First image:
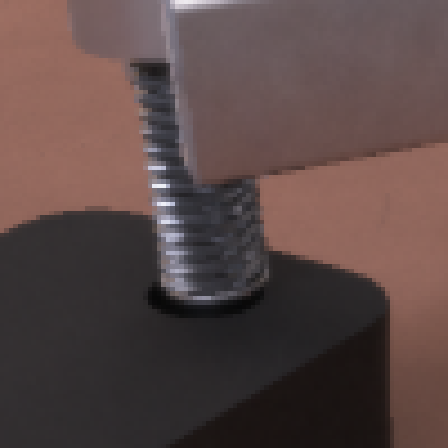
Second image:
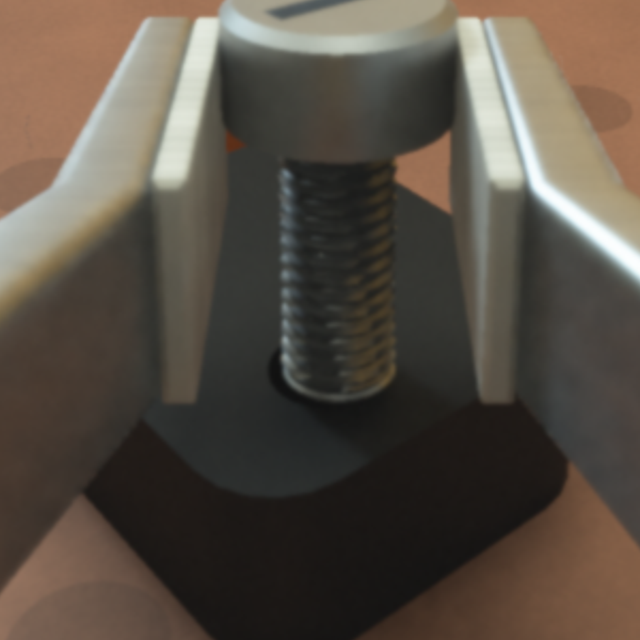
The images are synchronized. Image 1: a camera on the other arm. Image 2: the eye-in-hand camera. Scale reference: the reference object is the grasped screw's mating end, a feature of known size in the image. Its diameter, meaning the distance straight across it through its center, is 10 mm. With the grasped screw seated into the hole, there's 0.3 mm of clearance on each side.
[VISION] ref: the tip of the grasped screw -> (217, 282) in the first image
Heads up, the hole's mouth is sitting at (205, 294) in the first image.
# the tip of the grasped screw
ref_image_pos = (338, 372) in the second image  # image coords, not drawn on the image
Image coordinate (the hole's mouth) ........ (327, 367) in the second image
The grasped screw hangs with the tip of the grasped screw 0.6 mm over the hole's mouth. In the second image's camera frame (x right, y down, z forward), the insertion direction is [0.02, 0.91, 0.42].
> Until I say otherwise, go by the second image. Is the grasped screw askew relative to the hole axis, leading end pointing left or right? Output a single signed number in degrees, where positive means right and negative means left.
-1

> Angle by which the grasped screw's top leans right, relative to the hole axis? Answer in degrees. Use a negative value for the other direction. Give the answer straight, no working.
1

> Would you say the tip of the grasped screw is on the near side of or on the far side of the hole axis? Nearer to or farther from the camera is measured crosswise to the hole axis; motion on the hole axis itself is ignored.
near side

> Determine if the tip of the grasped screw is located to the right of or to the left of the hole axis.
right

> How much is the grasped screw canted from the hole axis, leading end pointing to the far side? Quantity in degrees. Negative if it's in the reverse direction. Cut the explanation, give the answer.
-5

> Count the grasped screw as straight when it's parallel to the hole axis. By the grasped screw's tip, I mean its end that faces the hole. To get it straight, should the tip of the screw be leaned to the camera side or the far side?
Lean it 5° to the far side.
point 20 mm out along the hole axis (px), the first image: (196, 84)
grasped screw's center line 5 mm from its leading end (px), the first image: (210, 231)
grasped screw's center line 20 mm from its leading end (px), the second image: (338, 165)
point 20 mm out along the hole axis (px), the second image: (321, 173)
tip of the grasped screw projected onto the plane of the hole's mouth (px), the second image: (338, 377)
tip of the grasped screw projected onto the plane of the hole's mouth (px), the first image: (217, 288)
